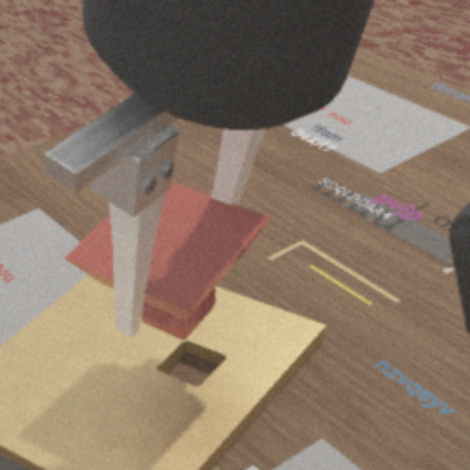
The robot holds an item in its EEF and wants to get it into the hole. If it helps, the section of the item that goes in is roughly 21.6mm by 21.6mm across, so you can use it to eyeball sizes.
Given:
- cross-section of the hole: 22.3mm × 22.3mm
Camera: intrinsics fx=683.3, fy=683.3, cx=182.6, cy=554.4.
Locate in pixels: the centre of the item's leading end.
[178, 314]
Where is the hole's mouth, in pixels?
[191, 362]
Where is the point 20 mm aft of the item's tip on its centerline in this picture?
[172, 273]
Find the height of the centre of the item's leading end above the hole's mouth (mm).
21
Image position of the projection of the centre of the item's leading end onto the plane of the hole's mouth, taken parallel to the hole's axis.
[182, 357]
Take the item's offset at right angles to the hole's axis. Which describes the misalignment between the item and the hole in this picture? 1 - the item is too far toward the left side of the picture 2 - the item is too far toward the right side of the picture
1
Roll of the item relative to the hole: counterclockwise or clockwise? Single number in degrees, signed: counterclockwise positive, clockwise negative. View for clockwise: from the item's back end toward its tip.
0
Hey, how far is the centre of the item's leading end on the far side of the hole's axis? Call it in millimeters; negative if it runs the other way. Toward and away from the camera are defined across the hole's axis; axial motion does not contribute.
4
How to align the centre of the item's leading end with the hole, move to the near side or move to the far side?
Near side
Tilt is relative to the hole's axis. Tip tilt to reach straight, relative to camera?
7° toward the camera.
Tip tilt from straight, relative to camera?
7° away from the camera.
